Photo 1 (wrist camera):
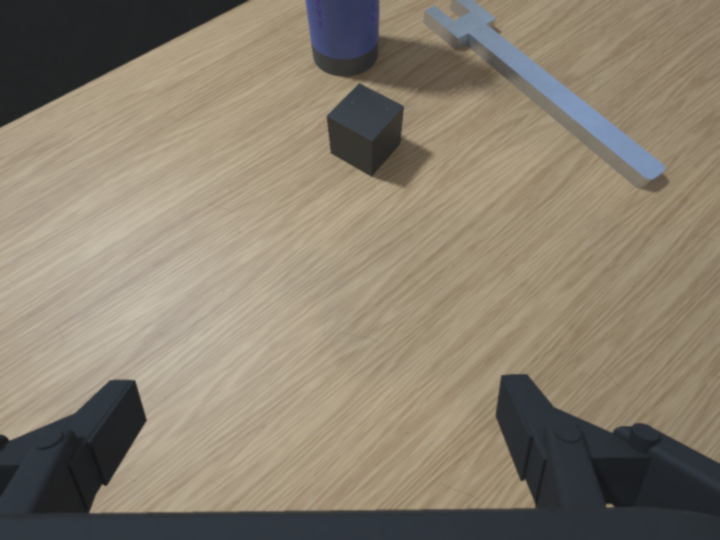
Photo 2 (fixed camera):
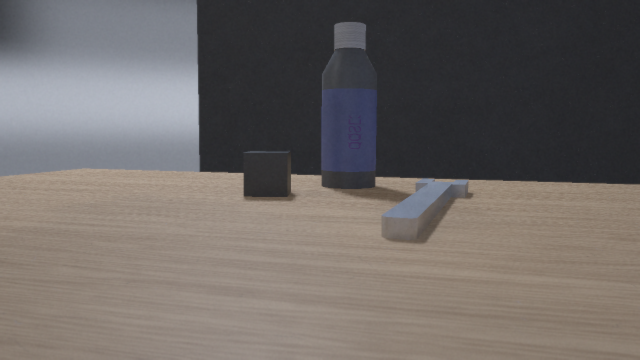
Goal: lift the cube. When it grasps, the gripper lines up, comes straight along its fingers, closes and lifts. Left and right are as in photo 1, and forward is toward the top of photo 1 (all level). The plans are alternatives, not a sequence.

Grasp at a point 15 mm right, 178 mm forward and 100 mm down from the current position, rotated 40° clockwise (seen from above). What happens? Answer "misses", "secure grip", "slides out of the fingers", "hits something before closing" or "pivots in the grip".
secure grip

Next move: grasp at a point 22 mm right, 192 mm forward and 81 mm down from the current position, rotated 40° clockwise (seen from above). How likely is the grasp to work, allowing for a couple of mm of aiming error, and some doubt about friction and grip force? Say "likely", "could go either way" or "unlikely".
could go either way

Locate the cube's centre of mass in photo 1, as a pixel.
(365, 130)

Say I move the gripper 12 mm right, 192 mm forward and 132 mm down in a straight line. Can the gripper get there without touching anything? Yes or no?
No

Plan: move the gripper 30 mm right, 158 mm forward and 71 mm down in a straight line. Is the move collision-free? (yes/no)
yes

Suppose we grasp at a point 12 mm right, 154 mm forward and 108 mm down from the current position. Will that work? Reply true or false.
false
